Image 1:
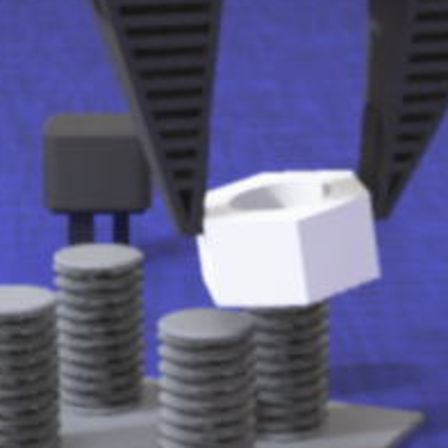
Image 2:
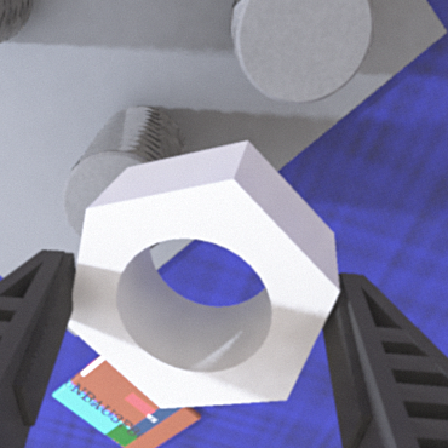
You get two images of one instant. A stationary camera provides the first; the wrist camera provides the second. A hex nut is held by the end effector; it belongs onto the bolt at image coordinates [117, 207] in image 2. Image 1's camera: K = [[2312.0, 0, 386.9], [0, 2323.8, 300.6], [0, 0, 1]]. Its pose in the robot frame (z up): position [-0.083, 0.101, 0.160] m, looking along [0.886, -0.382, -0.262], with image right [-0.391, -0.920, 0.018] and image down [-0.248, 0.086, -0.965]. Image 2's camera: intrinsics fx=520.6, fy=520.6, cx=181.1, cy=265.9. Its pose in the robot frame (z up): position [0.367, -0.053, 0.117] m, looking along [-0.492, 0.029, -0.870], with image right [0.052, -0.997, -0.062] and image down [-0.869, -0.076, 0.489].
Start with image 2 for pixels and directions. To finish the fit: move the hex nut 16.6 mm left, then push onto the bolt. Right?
No. Swing the hex nut's rear end 8.5° right, pivoting on its leading end. Then make that move, and slide it straight on.
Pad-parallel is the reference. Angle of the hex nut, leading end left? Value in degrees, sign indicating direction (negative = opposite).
-8.1
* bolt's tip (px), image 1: (207, 320)
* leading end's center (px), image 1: (291, 278)
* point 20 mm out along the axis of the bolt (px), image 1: (207, 221)
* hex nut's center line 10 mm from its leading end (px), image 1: (284, 230)
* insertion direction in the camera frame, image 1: [-0.02, 0.96, 0.26]
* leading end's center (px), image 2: (212, 251)
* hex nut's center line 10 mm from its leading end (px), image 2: (201, 283)
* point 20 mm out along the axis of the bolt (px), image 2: (92, 265)
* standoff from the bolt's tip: 7.8 mm
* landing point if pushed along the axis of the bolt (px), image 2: (213, 230)
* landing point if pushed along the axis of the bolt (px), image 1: (290, 317)
